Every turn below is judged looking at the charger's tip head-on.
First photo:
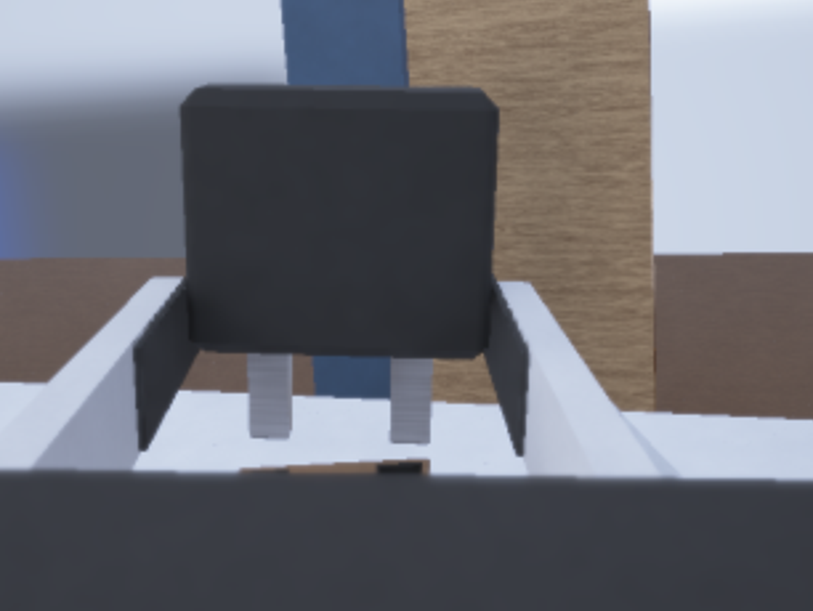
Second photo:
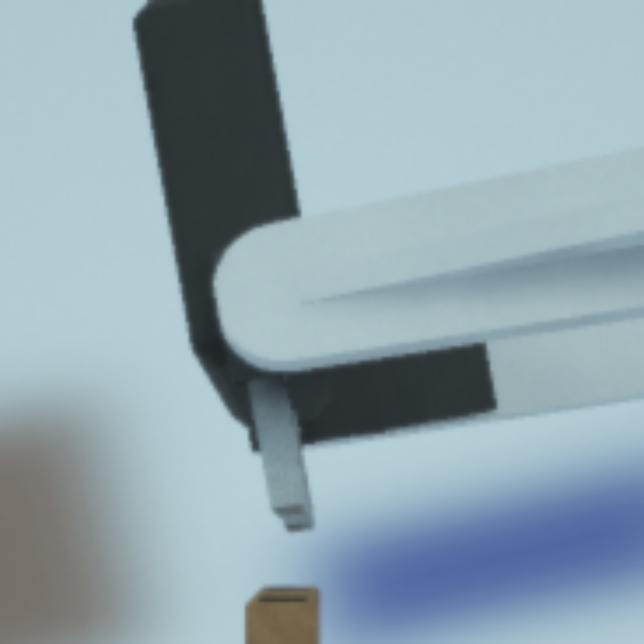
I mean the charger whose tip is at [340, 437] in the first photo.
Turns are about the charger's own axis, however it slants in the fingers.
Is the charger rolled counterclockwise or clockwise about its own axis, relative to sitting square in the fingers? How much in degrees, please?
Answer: 3 deg counterclockwise
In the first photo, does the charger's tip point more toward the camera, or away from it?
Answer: away
